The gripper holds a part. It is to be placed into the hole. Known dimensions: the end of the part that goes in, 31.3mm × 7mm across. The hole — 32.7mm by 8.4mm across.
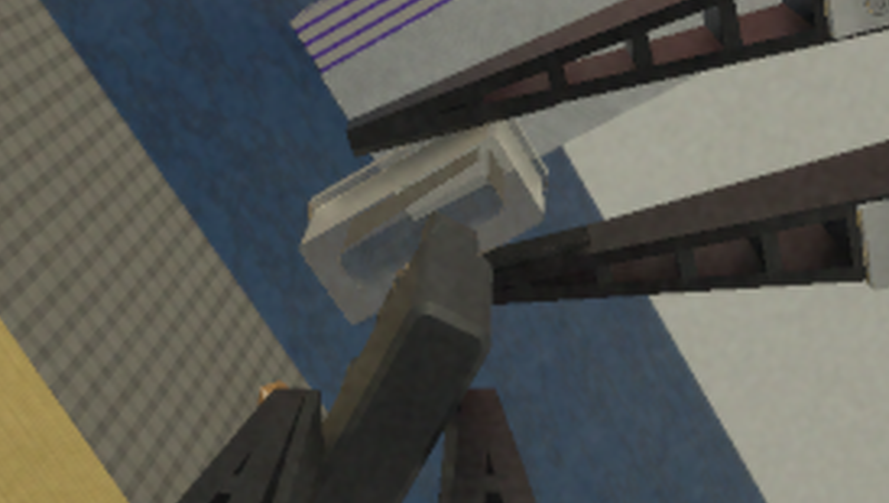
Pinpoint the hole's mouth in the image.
(420, 233)

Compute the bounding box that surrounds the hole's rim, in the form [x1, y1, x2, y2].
[335, 172, 507, 291]

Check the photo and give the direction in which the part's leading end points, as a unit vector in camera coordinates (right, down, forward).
[0.00, -0.36, 0.93]

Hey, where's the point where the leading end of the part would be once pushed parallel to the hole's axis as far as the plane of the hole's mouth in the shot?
(432, 175)

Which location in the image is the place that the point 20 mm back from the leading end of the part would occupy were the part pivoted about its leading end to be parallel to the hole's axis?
(398, 367)

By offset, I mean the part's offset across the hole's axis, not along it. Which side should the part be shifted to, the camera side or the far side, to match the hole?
The far side, 11.6 mm.

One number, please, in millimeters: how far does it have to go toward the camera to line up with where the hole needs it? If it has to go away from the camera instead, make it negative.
-11.6 mm

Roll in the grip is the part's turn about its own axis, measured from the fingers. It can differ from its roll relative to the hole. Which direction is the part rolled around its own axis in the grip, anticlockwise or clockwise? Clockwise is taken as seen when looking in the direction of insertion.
Clockwise

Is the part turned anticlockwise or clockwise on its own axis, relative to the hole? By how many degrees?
Anticlockwise, 31°

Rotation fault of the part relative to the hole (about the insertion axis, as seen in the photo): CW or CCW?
CCW

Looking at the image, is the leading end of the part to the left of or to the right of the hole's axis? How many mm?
Right, 0.3 mm

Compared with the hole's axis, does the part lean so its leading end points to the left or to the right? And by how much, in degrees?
0°

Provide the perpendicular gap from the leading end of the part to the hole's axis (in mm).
11.6 mm
